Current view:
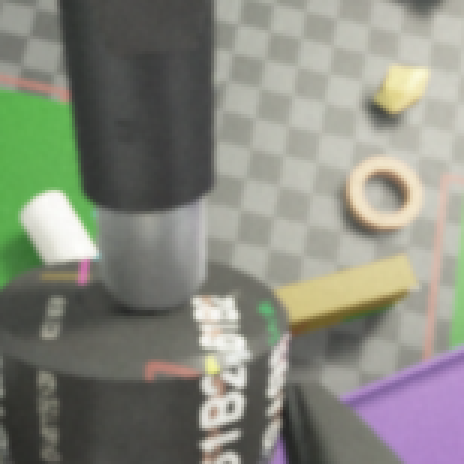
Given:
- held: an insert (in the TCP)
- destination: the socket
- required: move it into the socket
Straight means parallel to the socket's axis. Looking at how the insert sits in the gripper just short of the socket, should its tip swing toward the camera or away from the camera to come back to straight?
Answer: Its tip should swing 12° toward the camera.
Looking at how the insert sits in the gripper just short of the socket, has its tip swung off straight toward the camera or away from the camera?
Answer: Its tip has swung 12° away from the camera.
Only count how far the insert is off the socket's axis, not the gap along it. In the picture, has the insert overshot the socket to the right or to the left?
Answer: It has overshot to the right.
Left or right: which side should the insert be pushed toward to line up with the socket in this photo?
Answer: left
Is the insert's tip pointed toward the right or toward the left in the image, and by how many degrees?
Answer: Toward the right, 4°
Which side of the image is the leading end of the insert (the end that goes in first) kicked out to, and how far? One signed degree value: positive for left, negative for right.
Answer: -4°
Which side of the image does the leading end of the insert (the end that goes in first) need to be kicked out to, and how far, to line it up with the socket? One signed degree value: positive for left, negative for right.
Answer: 4°
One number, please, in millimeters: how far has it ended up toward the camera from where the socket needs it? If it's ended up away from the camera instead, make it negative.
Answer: +2.8 mm
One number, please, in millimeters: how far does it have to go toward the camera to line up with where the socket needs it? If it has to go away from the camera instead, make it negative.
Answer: -2.8 mm
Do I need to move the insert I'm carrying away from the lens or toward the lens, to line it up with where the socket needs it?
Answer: I need to move it away from the lens.
